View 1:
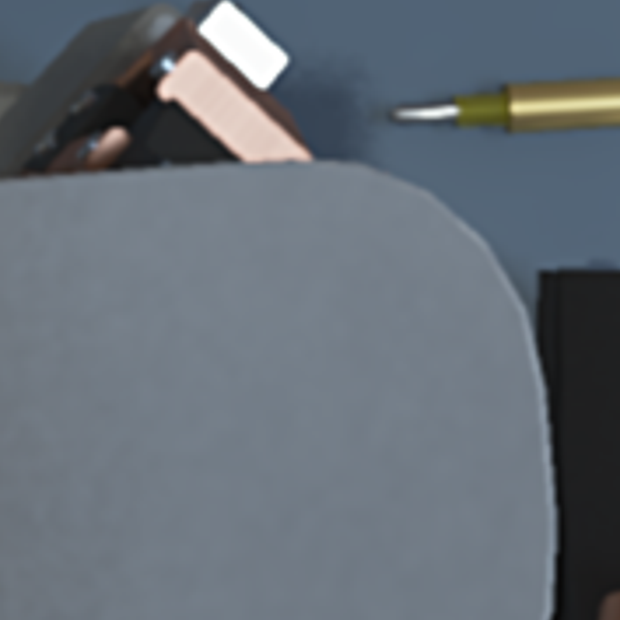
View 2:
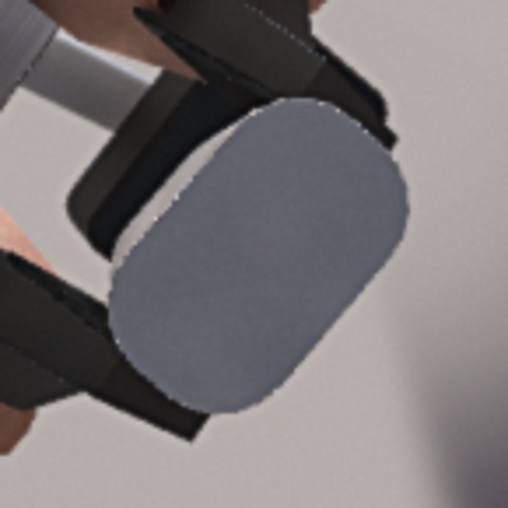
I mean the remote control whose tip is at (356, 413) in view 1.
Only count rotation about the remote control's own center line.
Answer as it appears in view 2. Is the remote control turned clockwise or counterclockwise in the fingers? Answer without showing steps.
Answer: Clockwise

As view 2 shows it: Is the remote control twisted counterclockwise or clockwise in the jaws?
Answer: Clockwise

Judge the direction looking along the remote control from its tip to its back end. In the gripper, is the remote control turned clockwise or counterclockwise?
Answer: Clockwise

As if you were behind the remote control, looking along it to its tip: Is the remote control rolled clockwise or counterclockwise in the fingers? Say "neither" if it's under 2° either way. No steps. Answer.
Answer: Counterclockwise
